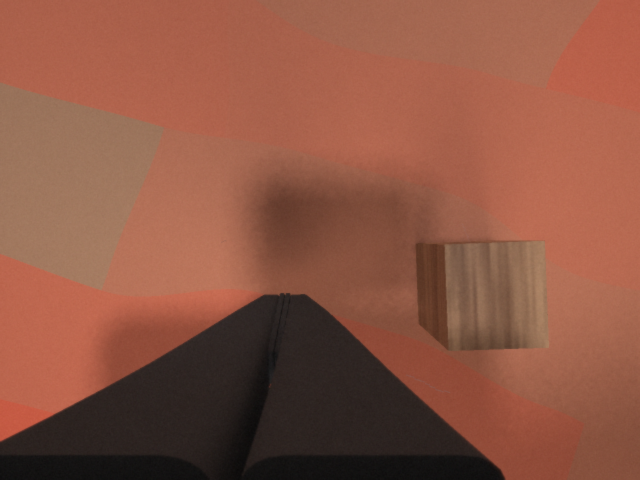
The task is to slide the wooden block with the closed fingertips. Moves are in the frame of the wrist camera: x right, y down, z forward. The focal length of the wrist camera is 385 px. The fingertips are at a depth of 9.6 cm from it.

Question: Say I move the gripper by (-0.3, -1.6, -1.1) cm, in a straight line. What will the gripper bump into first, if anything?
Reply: Nothing
